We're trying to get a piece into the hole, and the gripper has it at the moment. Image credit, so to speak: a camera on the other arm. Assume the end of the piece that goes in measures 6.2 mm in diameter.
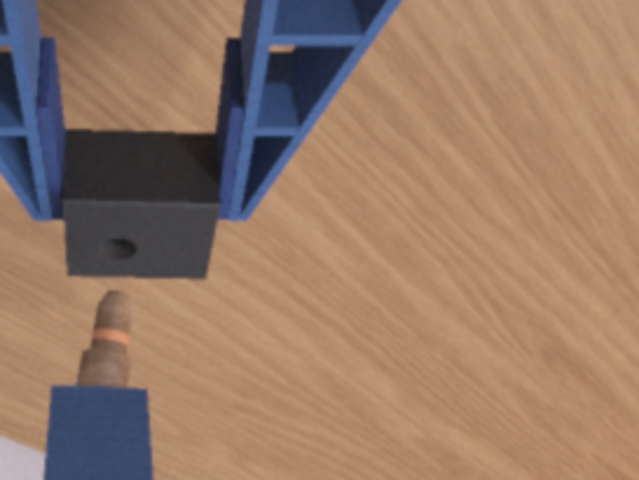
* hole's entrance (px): (118, 249)
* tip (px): (117, 293)
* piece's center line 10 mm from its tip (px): (108, 350)
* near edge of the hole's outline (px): (118, 238)
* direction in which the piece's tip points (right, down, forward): [0.16, -0.96, 0.21]
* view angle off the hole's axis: 54°
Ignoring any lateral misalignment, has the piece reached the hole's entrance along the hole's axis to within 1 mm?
no
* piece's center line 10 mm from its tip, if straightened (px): (117, 345)
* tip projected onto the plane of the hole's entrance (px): (118, 238)
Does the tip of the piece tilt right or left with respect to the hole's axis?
right
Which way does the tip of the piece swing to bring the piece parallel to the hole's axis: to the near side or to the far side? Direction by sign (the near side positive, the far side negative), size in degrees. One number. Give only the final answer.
-15
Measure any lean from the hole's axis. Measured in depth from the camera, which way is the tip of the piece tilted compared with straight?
Toward the camera
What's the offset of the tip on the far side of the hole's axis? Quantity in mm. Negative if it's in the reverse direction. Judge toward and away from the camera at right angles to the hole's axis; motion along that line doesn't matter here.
-3
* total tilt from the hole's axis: 17°
